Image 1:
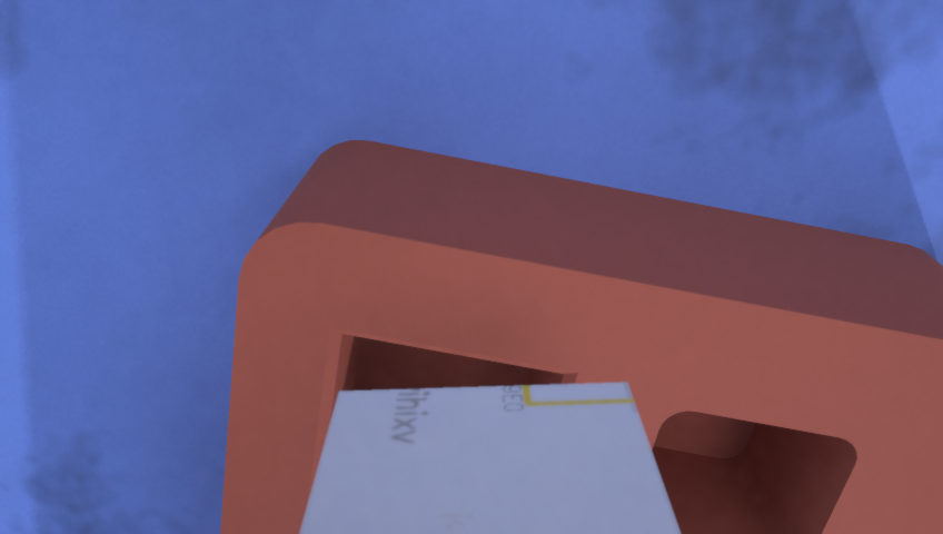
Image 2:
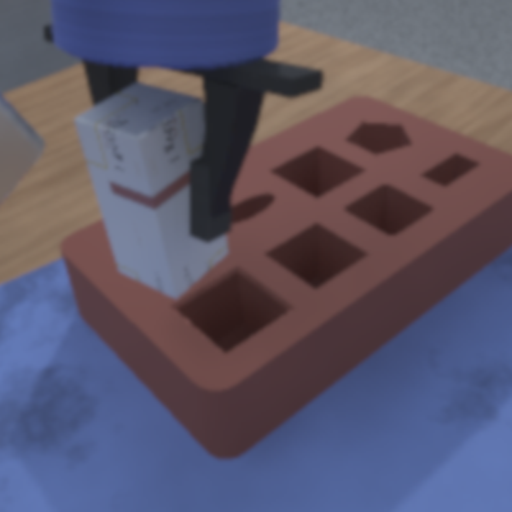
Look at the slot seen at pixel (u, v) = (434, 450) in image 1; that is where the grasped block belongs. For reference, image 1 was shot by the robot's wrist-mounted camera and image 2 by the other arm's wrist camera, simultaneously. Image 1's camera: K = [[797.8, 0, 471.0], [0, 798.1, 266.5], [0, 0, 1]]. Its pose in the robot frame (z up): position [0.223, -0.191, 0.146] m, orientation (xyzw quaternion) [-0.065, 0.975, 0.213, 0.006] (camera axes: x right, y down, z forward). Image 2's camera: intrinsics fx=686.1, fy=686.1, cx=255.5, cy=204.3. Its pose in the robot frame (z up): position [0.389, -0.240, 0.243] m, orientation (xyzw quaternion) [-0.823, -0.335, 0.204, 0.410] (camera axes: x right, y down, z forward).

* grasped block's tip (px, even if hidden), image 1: (486,498)
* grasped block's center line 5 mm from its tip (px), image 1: (487,529)
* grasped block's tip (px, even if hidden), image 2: (174,263)
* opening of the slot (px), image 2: (231,307)
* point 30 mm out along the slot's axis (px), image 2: (225,251)
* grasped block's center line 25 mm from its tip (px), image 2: (161,209)
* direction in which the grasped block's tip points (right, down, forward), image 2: [0.11, 0.81, 0.57]
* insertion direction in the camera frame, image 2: [0.06, 0.81, 0.58]
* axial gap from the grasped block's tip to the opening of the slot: 33.0 mm
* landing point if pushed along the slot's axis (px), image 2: (184,325)
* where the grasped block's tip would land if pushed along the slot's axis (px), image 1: (491,347)

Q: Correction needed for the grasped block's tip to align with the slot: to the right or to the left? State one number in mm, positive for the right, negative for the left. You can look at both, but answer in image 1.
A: -7.4

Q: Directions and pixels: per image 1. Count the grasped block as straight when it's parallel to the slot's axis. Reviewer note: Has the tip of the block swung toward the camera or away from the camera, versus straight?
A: The tip has swung 2° away from the camera.

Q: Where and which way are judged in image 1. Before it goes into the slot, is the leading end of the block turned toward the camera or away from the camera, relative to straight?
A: away

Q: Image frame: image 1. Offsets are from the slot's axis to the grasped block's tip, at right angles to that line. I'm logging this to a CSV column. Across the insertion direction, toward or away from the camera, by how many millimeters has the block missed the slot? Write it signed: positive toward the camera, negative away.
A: 19.6

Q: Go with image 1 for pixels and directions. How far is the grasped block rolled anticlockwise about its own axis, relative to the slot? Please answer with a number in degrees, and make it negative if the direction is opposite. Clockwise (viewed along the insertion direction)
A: 13

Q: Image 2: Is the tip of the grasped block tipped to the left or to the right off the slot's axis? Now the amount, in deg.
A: 3° right

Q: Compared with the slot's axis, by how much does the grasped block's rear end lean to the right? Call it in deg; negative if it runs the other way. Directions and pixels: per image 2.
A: -3
